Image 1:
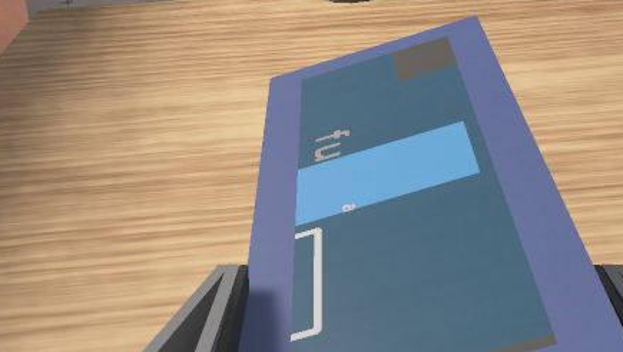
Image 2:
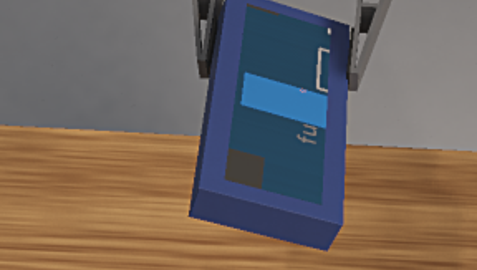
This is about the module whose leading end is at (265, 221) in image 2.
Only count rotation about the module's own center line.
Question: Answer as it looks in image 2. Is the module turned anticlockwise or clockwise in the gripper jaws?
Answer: Clockwise
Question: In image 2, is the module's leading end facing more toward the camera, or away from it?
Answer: Toward
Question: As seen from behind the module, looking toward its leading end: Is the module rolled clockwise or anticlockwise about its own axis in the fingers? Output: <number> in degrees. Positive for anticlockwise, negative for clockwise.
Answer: 17.4
